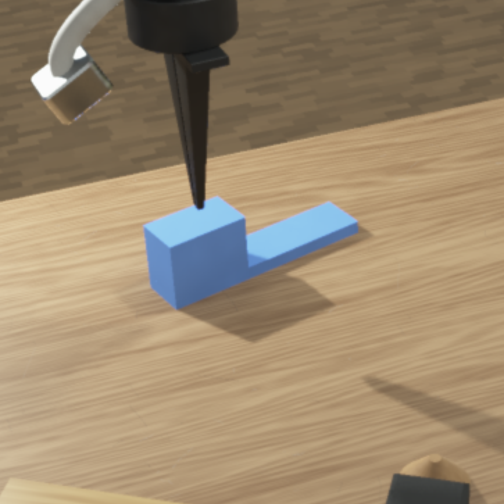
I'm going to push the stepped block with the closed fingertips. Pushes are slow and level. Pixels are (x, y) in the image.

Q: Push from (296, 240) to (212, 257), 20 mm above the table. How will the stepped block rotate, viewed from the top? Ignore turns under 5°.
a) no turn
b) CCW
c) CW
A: c
